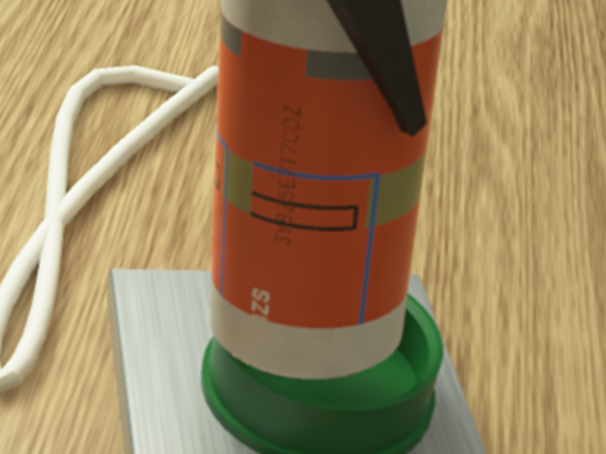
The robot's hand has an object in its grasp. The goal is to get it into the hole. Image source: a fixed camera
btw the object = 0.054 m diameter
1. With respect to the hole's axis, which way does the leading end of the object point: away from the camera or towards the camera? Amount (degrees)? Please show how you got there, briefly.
Leading end at (305, 328)
50 mm back along its center line: (319, 164)
If it were straight, that would be at (337, 179)
The difference has a component of 12.2 px away from the camera
At about 2.11 px/mm, that's 12.2 / 2.11 = 5.8 mm
Its tail end leans asin(5.8 / 50) = 7° that way, so its leading end points towards the camera
Final answer: 7 degrees towards
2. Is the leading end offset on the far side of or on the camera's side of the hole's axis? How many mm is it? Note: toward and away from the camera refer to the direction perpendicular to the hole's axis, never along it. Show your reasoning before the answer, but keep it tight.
Leading end at (305, 328), hole at (330, 331)
Gap along the axis ≈ 4.1 mm
Pushed straight in, it lands at (302, 340)
Its miss has a component of 14.8 px towards the camera
Scale that way ≈ 2.21 px/mm
Offset = 14.8 / 2.21 = 6.7 mm
Final answer: 6.7 mm to the camera's side
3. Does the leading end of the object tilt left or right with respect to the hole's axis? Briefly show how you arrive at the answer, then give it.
Leading end at (305, 328)
50 mm back along its center line: (319, 164)
If it were straight, that would be at (337, 179)
The difference has a component of 21.5 px left
At about 3.89 px/mm, that's 21.5 / 3.89 = 5.5 mm
Its tail end leans asin(5.5 / 50) = 6° that way, so its leading end points right
Final answer: right
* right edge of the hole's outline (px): (430, 353)
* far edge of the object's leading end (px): (316, 285)
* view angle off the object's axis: 58 degrees
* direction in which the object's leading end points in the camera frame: [-0.04, 0.81, 0.59]
